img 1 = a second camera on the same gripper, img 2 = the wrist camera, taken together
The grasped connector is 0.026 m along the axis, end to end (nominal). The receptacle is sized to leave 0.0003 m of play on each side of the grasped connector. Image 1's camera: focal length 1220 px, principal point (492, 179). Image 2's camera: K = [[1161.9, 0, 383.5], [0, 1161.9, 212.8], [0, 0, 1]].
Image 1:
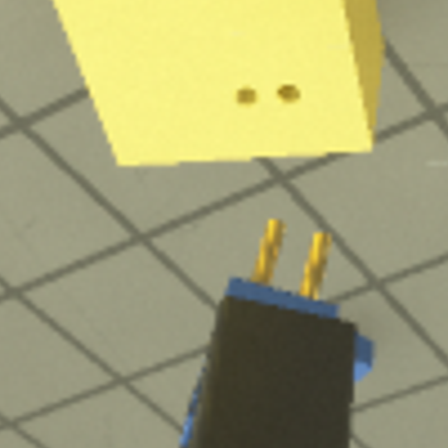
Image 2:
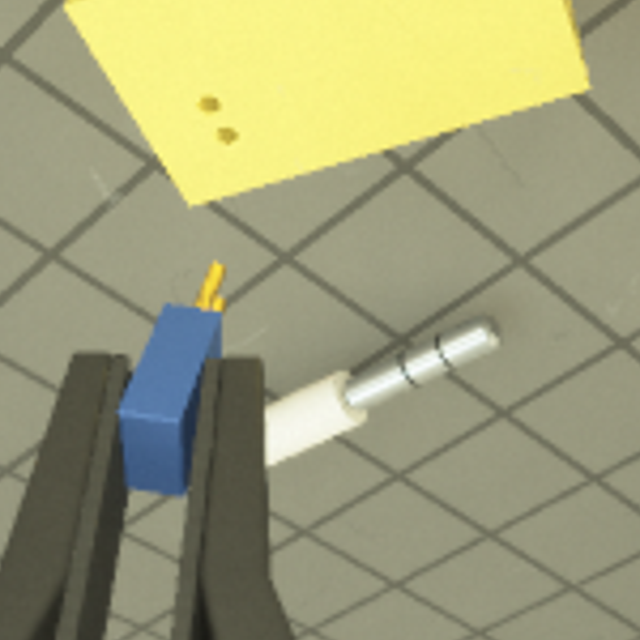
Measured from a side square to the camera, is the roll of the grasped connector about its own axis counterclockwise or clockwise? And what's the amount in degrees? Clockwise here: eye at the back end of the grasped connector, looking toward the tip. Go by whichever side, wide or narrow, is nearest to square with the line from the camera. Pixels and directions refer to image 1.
clockwise, 3°
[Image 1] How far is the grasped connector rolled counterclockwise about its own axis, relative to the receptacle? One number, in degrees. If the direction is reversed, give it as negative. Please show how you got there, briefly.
Across its tip, its midline runs from (268, 222) to (331, 240)
Matched to the receptacle, that would run from (268, 230) to (331, 232)
So it's rolled about 24° clockwise
So: -24
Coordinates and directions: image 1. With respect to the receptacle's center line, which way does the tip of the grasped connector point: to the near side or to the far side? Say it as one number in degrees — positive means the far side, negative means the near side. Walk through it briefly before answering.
If it were straight, the grasped connector would be seen about 46° from end-on
It's seen about 53° from end-on
Its back end leans 53 - 46 = 7° to the far side, so its tip points to the near side
So: -7
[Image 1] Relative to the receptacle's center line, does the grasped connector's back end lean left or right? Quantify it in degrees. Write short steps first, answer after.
Tip at (299, 231)
10 mm back along its center line: (279, 308)
If it were straight, that would be at (287, 302)
The difference has a component of 7.0 px left
At about 10.03 px/mm, that's 7.0 / 10.03 = 0.7 mm
Its back end leans asin(0.7 / 10) = 4° that way, so its tip points right
So: left, 4°
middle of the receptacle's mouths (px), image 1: (267, 96)
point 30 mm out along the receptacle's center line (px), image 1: (227, 281)
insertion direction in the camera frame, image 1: [0.00, -0.68, 0.73]
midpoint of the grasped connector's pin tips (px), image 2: (218, 287)
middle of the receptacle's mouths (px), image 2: (218, 121)
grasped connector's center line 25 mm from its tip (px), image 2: (153, 452)
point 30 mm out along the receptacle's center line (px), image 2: (184, 288)
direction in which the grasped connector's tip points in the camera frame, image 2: [0.14, -0.59, 0.80]
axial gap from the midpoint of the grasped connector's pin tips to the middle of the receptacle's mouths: 23.3 mm
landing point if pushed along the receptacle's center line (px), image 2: (239, 161)
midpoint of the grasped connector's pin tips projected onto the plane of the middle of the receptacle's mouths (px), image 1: (323, 94)
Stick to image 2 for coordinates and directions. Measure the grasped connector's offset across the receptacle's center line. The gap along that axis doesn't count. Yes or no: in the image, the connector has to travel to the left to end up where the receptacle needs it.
Yes
